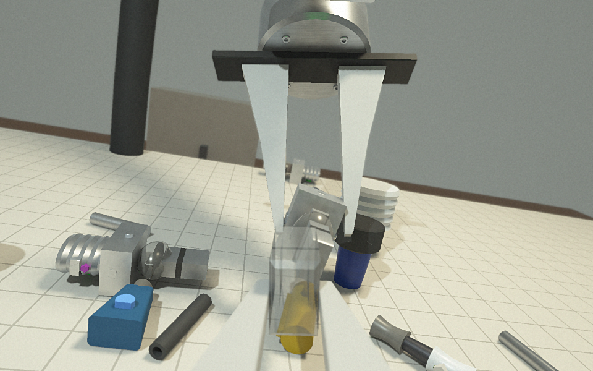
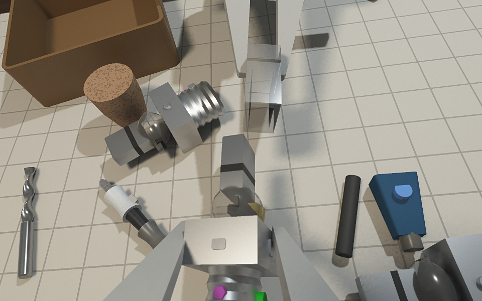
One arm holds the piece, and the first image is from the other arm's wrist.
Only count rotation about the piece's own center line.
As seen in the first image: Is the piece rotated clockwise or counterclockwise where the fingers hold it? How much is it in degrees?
19° clockwise

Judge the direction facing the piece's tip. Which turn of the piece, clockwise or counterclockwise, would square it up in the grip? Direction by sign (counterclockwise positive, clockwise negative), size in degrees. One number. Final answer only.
19
